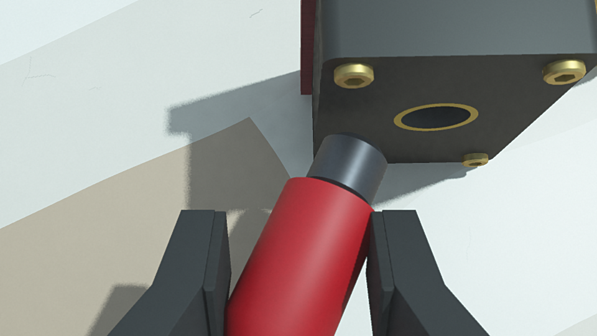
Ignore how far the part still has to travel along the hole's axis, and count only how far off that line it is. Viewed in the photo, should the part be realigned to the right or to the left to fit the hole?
Right

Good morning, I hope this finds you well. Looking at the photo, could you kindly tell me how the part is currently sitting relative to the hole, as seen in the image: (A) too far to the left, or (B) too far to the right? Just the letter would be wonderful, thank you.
A

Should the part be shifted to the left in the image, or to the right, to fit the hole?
It should be shifted to the right.

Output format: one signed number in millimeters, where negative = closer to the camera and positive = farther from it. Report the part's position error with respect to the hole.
-4.6

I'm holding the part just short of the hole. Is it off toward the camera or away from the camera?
It's off toward the camera.

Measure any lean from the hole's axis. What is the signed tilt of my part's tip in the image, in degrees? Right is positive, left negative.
23.1°

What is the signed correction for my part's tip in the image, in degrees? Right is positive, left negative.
-23.1°

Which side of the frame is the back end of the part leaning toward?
Left

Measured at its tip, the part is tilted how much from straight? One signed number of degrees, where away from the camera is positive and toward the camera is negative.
+13.7°

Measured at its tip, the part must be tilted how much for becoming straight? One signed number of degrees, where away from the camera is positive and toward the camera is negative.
-13.7°

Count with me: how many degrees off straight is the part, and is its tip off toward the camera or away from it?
13.7 degrees, away from the camera.
